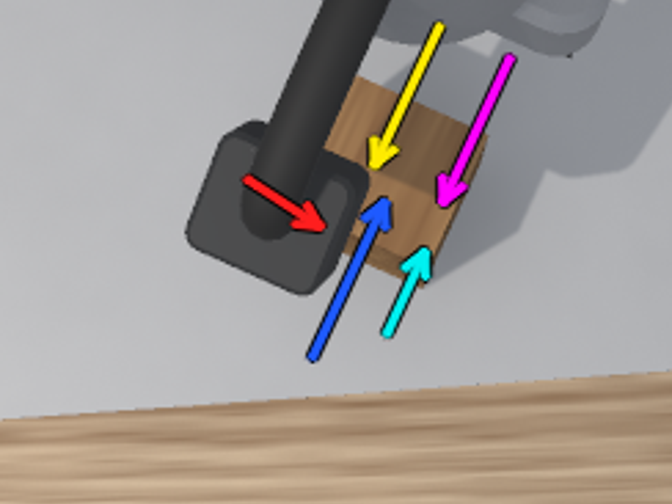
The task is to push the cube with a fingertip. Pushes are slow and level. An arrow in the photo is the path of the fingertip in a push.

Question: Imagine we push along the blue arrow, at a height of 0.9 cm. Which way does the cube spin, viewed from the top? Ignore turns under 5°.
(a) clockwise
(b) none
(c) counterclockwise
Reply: b
